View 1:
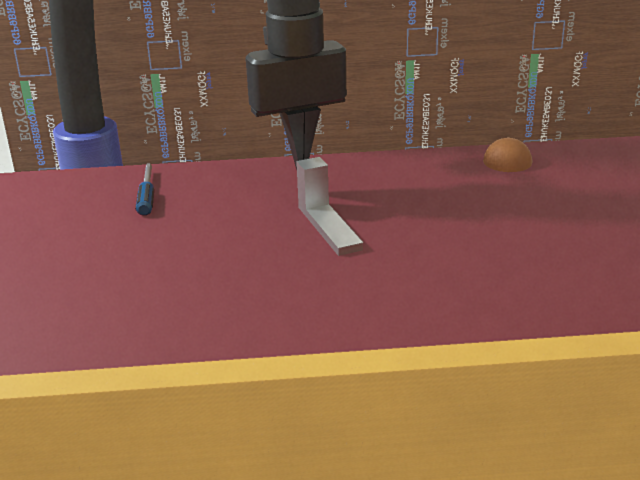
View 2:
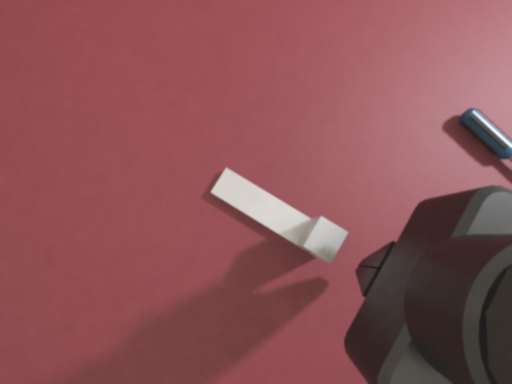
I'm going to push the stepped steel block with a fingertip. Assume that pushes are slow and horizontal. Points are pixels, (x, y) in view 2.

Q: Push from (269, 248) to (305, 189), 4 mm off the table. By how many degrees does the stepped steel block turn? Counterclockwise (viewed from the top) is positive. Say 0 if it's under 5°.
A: -52
